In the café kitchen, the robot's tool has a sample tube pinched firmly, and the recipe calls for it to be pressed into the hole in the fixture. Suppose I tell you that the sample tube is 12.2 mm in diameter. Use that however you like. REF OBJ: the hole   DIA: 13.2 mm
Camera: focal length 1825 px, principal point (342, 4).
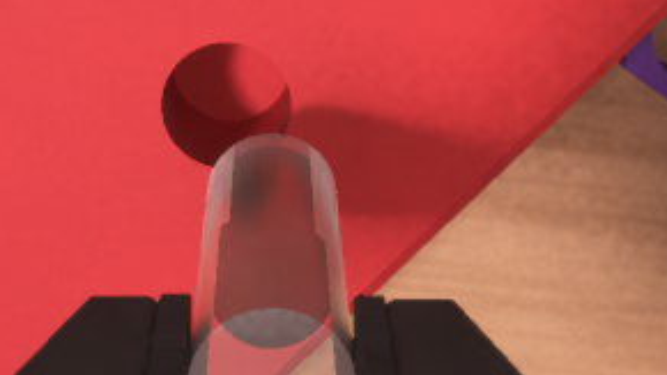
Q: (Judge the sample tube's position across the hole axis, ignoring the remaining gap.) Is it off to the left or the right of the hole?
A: right
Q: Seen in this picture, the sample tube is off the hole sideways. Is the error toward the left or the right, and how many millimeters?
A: Toward the right, 4.9 mm
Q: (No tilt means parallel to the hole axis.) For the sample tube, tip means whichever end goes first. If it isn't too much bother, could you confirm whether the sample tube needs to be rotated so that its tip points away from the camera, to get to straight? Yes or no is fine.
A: Yes
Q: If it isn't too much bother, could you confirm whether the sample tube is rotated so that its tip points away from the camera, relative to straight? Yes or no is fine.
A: No
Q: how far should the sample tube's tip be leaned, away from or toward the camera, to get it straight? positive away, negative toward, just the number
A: +2.2°
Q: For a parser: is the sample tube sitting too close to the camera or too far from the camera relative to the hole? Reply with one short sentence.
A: It is too far from the camera.
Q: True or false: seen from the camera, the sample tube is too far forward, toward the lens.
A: False
